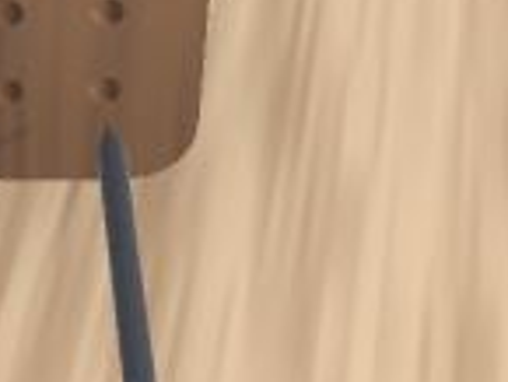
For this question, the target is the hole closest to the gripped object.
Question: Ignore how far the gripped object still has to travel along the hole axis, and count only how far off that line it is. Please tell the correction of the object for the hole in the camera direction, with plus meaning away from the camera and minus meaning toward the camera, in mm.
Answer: -1.1 mm
